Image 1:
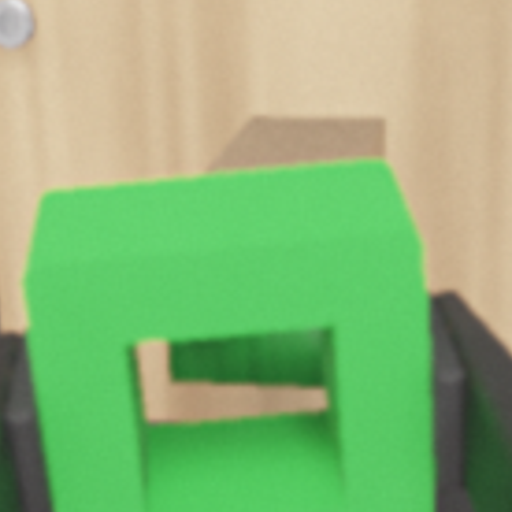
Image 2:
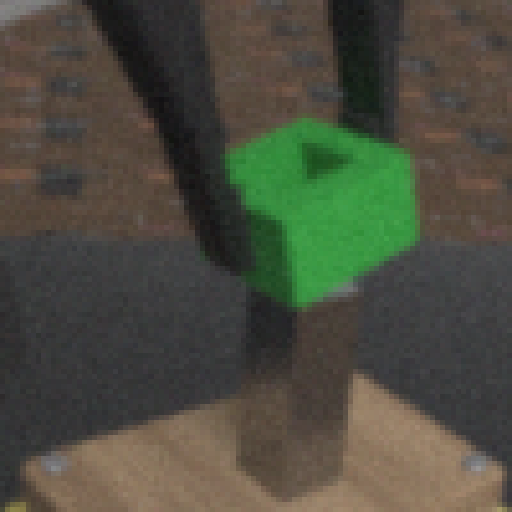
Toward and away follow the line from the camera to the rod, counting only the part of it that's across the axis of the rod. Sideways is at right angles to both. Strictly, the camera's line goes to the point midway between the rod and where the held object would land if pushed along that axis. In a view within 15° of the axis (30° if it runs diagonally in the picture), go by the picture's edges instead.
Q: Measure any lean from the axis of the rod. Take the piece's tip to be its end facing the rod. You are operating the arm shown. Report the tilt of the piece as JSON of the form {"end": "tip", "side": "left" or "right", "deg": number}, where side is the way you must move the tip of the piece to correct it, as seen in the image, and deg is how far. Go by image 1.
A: {"end": "tip", "side": "right", "deg": 14}
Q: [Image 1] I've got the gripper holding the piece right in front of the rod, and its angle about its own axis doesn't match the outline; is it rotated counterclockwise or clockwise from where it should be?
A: It's rotated 2° counterclockwise from where it should be.
